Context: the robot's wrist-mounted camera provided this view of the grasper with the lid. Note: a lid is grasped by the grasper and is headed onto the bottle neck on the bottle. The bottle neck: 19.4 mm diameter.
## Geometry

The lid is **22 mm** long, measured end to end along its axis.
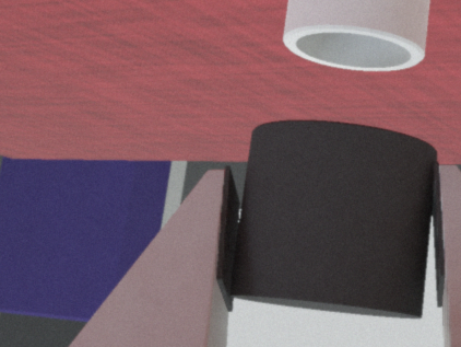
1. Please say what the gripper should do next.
It's lined up and straight, so push it straight on.
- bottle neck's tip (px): [353, 51]
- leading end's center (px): [345, 142]
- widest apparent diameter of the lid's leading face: 186 px
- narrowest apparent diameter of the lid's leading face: 37 px
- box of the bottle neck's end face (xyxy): [282, 27, 423, 71]
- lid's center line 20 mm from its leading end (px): [327, 293]
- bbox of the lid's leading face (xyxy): [252, 119, 437, 162]
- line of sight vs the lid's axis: 79°
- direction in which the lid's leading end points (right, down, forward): [0.11, -0.96, 0.25]
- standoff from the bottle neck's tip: 13 mm
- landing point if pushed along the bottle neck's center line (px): [355, 51]
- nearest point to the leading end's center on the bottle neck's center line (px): [342, 142]
